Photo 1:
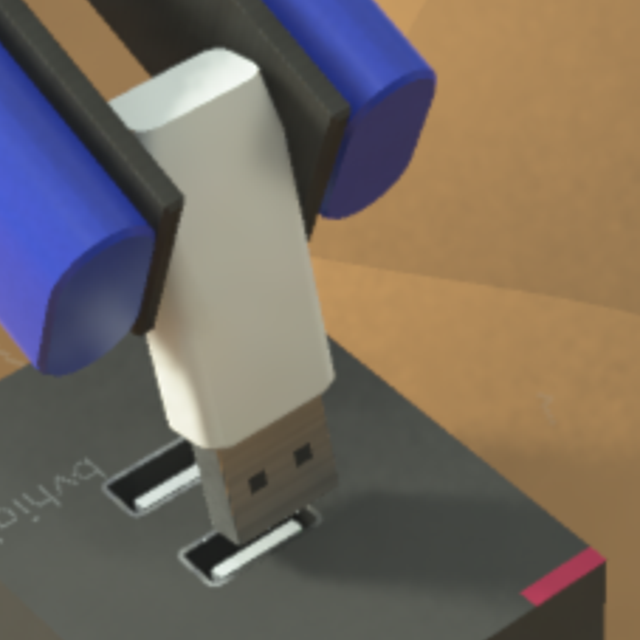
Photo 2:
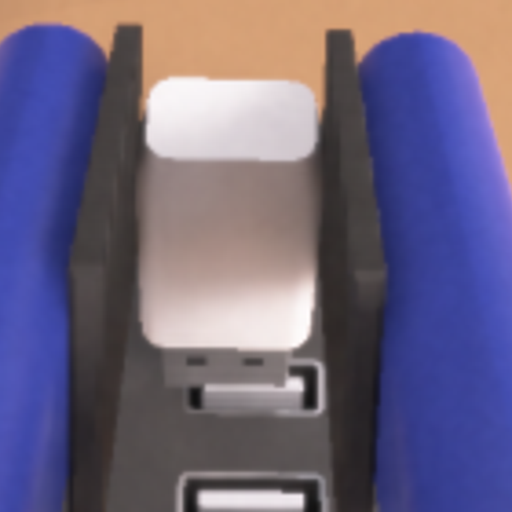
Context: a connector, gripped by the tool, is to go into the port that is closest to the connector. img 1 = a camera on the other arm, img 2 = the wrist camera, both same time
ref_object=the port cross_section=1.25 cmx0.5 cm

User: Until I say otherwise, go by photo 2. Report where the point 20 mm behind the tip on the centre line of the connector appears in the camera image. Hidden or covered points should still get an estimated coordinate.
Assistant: (227, 266)
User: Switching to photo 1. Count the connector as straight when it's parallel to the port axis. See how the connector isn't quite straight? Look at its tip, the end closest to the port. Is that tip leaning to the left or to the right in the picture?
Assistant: Right
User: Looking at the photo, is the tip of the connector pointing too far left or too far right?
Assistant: It's pointing too far right.
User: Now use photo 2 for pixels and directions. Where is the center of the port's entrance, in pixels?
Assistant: (253, 386)
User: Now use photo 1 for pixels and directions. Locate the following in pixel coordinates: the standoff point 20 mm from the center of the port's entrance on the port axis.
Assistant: (234, 381)
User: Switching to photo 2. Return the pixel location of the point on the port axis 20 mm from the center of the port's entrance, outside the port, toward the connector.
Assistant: (259, 253)
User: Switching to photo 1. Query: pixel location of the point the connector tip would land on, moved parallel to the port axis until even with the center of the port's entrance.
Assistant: (278, 526)
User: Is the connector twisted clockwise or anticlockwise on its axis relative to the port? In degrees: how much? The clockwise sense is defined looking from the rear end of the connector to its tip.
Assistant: 0°
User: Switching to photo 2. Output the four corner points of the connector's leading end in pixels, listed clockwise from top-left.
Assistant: (163, 340), (287, 342), (287, 388), (161, 385)
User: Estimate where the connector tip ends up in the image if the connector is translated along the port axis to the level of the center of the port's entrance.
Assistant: (224, 379)
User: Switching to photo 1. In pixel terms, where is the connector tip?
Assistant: (277, 507)
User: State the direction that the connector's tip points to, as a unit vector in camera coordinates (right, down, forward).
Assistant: [0.12, 0.73, 0.67]
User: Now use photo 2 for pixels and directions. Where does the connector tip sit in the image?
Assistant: (224, 363)
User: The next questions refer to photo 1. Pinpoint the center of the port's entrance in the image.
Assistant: (250, 537)
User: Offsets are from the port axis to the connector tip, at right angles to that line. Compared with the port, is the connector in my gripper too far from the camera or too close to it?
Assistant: It's too far from the camera.
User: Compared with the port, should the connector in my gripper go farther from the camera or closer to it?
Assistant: It should go closer to the camera.
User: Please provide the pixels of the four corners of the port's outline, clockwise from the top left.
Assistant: (181, 555), (286, 491), (319, 519), (214, 585)
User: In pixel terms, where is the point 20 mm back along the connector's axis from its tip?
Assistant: (236, 330)
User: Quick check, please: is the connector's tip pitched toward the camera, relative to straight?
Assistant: Yes
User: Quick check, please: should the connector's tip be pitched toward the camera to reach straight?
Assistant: No
